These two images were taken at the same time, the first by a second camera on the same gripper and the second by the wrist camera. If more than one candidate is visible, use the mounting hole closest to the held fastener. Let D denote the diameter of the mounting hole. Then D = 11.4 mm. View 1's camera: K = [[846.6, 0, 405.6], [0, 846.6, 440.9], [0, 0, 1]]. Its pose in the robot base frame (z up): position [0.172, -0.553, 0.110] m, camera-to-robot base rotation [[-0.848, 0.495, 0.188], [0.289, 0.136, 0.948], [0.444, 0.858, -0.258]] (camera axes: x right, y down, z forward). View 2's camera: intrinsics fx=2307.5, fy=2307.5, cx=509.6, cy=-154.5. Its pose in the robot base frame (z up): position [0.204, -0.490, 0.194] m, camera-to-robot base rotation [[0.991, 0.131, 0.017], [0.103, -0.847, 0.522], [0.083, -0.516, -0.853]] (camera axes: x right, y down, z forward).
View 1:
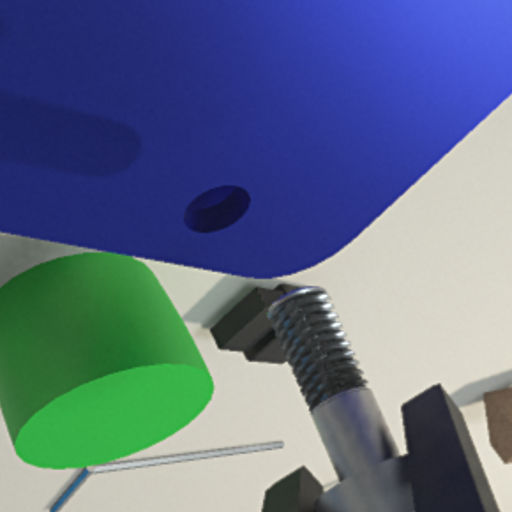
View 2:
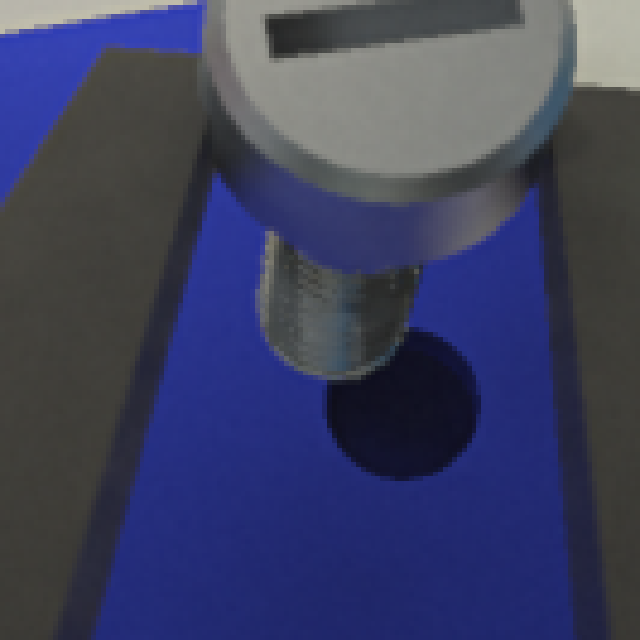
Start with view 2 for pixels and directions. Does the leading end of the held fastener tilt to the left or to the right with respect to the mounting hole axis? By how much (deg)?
3° left
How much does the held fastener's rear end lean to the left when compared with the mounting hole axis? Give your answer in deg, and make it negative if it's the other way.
-3
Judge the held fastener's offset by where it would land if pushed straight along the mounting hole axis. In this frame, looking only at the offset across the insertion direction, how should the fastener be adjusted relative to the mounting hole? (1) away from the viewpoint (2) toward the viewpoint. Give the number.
1
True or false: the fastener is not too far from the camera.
True
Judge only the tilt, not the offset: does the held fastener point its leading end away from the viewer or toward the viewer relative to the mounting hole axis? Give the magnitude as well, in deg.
2° toward
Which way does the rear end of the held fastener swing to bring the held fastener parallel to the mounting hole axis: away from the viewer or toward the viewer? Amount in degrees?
2° toward
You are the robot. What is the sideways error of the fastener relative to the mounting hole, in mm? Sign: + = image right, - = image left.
-5 mm
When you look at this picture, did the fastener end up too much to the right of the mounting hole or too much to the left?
left
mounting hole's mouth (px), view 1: [217, 209]
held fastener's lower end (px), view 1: [297, 302]
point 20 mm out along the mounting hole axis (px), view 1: [267, 311]
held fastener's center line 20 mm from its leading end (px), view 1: [348, 419]
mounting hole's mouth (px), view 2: [402, 402]
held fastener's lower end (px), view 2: [333, 308]
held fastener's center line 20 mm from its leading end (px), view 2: [361, 176]
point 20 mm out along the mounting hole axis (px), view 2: [415, 307]
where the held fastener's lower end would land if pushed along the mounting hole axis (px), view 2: [327, 414]
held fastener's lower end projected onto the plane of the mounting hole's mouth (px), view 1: [239, 187]
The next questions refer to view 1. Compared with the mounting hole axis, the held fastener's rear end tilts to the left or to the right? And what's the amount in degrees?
3° left
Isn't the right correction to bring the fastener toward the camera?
No
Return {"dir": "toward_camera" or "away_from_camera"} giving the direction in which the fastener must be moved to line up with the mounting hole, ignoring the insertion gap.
{"dir": "away_from_camera"}
